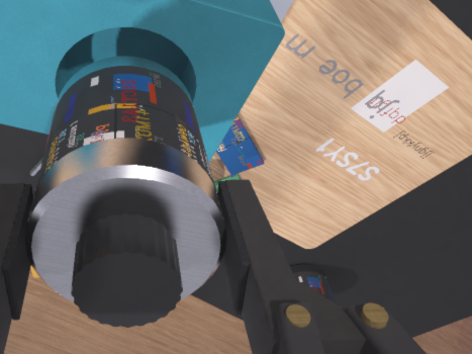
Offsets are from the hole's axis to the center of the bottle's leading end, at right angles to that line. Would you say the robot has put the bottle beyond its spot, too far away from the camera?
Yes
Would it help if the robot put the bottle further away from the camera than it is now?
No
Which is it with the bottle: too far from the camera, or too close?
Too far from the camera, 1.8 mm.
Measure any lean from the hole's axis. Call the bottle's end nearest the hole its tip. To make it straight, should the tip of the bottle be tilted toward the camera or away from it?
The tip should be tilted 9° toward the camera.
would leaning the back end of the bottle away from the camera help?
yes
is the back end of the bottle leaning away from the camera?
no
